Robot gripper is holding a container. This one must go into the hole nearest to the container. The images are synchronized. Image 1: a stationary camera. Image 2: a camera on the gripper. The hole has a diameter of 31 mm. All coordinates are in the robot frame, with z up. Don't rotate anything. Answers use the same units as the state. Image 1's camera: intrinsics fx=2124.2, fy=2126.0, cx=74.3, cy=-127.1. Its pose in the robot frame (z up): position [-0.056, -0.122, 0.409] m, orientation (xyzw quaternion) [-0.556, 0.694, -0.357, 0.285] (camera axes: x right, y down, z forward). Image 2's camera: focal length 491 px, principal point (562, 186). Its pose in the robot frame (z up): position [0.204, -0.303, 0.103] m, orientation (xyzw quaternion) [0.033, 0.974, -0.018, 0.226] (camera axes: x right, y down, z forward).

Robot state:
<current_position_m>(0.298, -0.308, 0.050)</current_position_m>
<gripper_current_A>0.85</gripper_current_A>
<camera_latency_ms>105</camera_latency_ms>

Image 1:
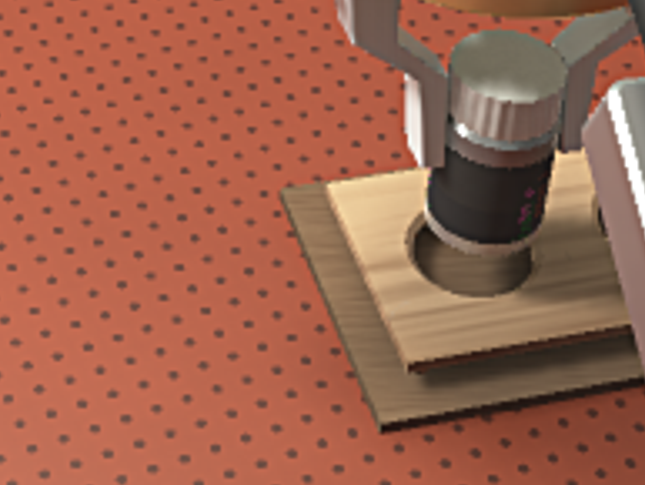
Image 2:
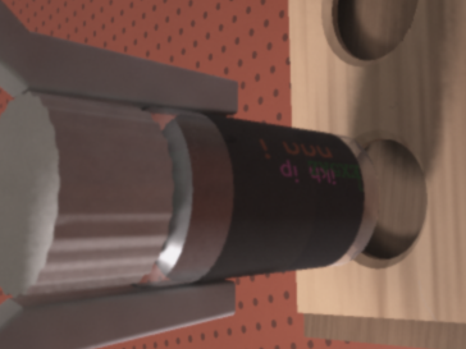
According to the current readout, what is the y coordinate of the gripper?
-0.308
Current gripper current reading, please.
0.85 A
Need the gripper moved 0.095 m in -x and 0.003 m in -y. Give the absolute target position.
(0.203, -0.311, 0.050)
